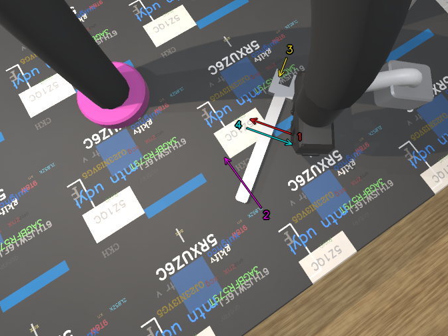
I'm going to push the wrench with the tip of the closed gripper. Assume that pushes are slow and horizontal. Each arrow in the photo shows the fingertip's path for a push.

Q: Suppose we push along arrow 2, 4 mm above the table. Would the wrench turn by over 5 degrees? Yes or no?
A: Yes
